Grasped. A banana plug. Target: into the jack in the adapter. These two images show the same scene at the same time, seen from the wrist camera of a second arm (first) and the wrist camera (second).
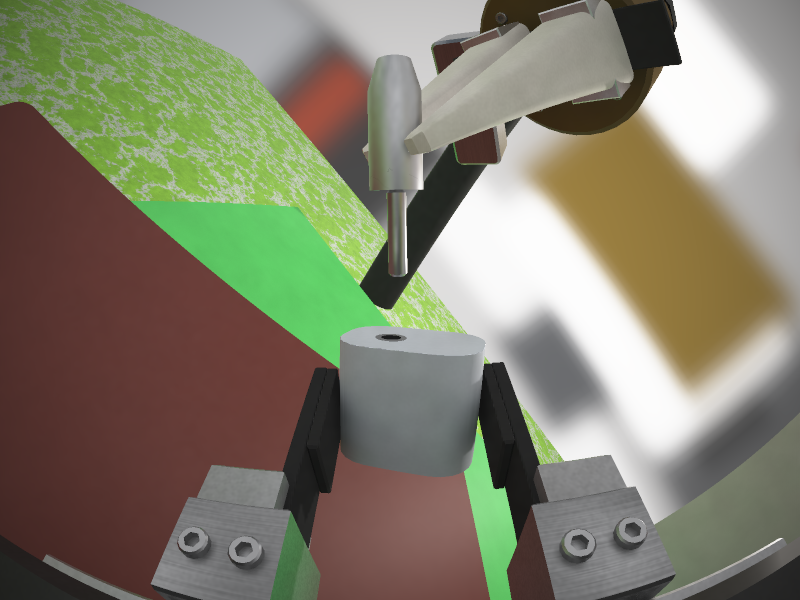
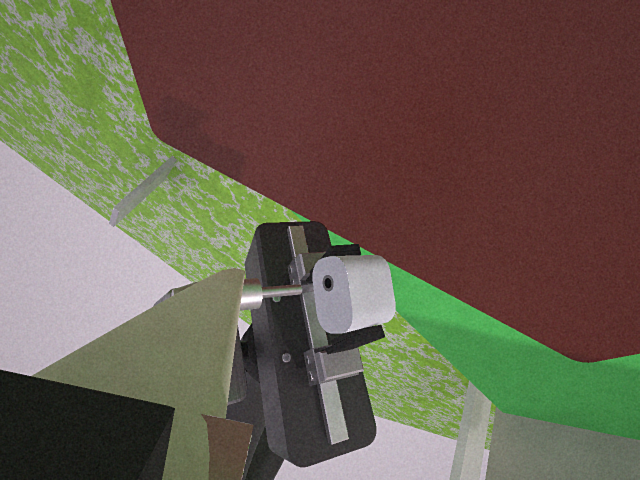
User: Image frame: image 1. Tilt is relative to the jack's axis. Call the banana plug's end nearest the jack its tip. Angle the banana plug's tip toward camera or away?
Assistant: toward
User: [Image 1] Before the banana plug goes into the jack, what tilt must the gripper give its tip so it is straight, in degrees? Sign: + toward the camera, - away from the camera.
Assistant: +8°
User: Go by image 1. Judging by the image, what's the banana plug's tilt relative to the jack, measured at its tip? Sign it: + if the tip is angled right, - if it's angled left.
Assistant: 4°
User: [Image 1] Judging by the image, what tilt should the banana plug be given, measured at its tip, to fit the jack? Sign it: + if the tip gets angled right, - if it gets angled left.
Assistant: -4°
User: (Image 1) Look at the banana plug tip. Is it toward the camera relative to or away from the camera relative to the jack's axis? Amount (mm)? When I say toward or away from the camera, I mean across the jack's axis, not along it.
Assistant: toward, 1.2 mm
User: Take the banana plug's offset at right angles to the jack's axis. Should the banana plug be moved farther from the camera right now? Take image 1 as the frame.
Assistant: Yes
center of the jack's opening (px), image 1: (391, 337)
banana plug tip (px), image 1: (398, 275)
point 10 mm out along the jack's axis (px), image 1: (392, 292)
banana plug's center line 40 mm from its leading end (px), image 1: (394, 85)
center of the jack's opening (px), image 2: (328, 283)
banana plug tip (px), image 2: (300, 289)
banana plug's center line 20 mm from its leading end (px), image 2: (251, 293)
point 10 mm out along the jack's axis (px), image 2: (309, 285)
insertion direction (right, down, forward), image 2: [0.76, 0.01, 0.65]
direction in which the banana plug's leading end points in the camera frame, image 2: [0.85, 0.00, 0.52]
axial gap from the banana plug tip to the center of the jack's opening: 13.7 mm
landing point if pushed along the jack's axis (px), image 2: (326, 286)
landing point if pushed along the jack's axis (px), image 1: (395, 339)
